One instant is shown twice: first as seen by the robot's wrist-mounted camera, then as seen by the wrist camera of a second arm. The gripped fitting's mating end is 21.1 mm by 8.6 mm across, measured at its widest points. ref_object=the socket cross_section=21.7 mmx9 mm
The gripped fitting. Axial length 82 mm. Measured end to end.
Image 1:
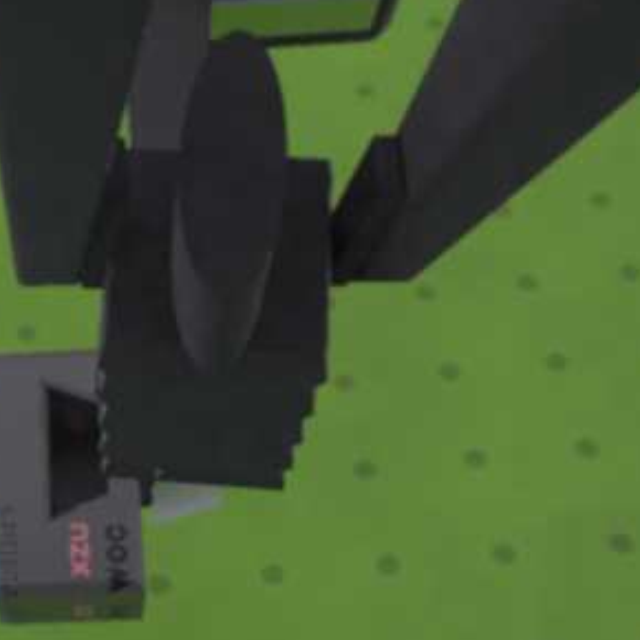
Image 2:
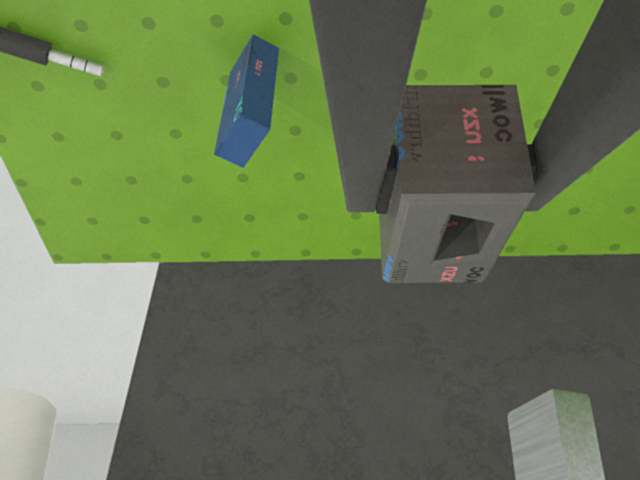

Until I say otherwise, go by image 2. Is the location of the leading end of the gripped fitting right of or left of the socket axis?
right

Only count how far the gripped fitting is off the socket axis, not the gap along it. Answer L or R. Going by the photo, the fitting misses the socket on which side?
R

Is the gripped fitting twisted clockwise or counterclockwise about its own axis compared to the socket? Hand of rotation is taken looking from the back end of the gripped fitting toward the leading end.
clockwise

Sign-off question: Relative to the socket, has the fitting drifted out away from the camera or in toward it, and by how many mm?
Out away from the camera, 14 mm
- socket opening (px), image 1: [77, 448]
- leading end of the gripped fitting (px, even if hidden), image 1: [188, 453]
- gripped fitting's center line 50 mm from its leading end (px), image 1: [210, 310]
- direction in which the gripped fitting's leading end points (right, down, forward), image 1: [0.08, 0.35, 0.93]
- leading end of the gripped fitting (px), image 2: [549, 401]
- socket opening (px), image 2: [464, 242]
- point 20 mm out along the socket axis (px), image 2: [476, 340]
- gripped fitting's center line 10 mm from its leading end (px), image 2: [558, 456]
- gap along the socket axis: 29 mm
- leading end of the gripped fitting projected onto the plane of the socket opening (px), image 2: [527, 262]
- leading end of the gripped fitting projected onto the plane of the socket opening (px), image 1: [179, 507]

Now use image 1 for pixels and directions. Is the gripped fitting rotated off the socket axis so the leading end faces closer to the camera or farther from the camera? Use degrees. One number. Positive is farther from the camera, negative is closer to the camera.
0

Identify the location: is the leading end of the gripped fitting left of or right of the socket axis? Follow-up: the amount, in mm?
right, 16 mm

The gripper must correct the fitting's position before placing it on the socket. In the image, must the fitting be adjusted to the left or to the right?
To the left
